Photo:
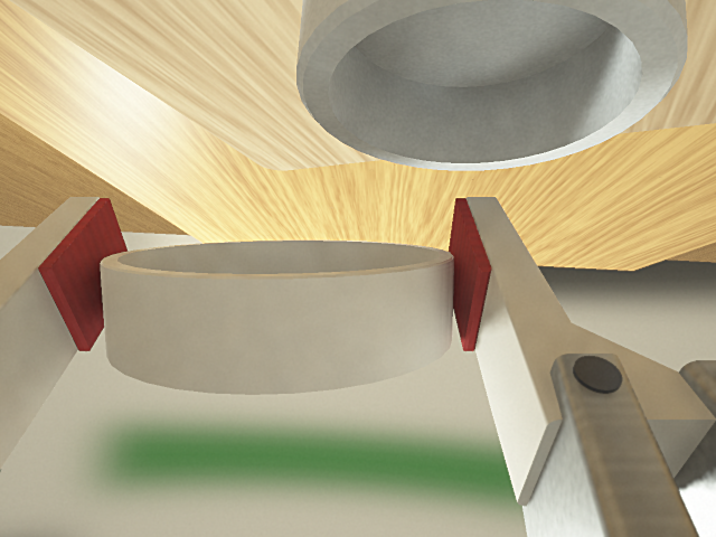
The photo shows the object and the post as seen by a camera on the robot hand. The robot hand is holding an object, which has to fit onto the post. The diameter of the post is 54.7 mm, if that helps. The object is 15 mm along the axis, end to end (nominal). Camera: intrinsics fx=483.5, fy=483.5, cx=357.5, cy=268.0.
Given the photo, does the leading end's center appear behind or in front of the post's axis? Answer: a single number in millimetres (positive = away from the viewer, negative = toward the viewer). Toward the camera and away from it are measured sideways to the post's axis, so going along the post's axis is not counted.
17.7
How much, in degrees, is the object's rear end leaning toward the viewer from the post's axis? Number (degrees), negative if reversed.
-18
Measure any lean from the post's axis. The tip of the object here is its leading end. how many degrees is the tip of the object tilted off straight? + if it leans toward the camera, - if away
+18°
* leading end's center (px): [286, 252]
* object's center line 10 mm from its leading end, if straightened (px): [281, 306]
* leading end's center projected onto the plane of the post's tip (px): [296, 144]
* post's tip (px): [473, 105]
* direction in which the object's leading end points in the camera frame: [0.00, -0.99, -0.13]
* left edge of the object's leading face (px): [123, 251]
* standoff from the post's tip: 21.1 mm
